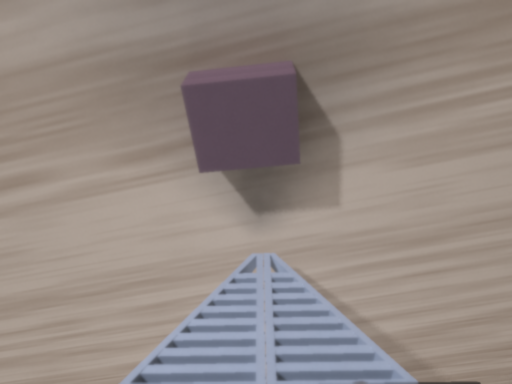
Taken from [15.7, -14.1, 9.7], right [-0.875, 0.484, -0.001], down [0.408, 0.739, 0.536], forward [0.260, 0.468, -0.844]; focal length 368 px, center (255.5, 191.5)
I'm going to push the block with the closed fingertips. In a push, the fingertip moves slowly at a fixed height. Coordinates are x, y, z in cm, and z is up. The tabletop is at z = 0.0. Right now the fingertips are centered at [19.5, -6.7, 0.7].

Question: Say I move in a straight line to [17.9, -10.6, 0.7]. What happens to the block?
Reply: It slides along with almost no turn.
